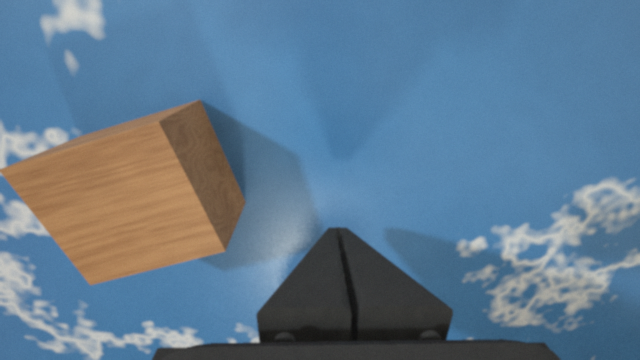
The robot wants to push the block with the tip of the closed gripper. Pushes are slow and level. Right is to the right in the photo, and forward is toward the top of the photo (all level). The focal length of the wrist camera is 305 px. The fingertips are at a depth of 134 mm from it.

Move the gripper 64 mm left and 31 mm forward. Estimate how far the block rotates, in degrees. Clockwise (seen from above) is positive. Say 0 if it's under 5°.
-15
